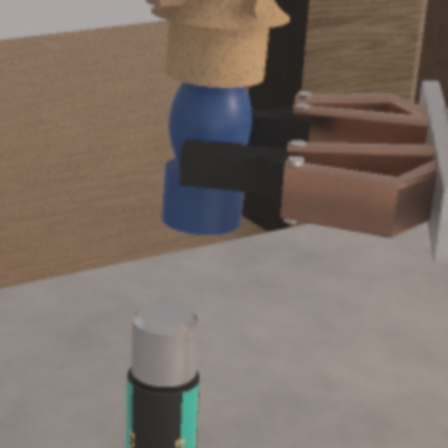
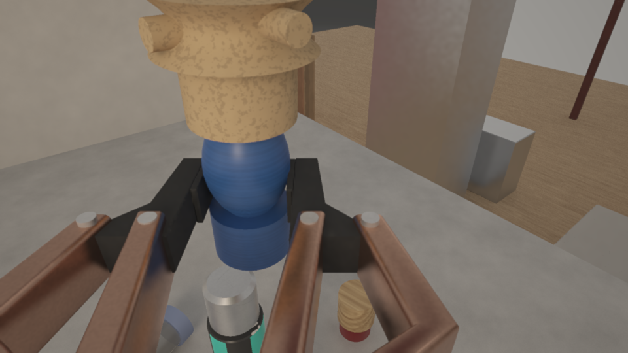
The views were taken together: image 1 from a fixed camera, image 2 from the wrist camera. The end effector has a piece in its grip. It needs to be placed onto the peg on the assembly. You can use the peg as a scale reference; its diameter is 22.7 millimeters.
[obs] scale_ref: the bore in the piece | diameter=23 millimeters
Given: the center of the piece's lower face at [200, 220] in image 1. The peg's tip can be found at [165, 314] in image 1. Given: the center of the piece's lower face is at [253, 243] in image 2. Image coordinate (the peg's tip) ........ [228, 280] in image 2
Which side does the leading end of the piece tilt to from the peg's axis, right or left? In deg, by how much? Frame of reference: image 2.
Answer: 1° left
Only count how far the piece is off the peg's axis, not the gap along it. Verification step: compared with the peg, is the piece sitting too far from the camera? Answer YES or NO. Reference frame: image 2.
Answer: NO
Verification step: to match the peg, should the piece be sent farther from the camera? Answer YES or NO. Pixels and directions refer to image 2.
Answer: YES
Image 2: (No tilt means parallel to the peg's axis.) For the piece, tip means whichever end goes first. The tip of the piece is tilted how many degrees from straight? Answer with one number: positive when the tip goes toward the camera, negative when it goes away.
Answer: -2°
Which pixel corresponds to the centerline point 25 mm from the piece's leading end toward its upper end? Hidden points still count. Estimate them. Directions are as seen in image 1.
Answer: [207, 150]
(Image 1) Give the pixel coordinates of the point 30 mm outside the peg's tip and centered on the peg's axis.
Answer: [168, 233]
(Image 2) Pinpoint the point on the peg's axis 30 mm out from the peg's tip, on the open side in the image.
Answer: [219, 226]
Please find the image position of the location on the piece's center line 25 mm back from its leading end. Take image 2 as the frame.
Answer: [249, 187]
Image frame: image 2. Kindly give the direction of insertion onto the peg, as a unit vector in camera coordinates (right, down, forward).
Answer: [0.00, 0.84, 0.54]
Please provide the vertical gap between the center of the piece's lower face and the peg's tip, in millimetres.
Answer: 29.5
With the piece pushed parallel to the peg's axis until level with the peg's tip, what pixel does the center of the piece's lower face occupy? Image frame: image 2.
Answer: [259, 297]
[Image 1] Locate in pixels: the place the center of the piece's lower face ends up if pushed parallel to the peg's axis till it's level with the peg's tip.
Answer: [196, 298]
